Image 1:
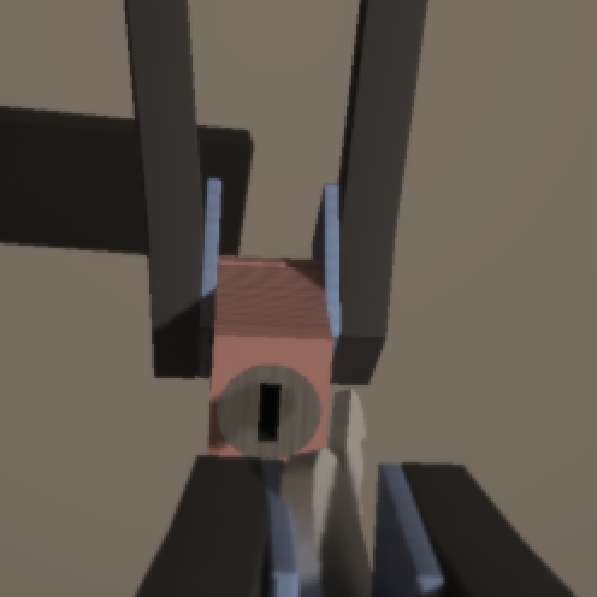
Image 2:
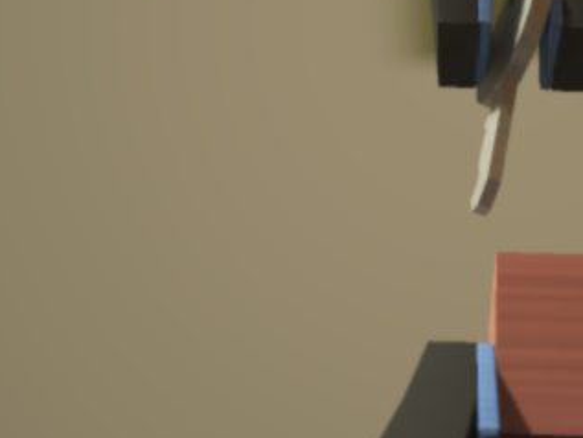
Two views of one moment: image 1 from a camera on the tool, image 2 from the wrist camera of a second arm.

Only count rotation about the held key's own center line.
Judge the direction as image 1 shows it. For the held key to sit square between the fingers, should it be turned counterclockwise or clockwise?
Clockwise

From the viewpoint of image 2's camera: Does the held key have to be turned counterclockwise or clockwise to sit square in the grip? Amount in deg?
19° counterclockwise
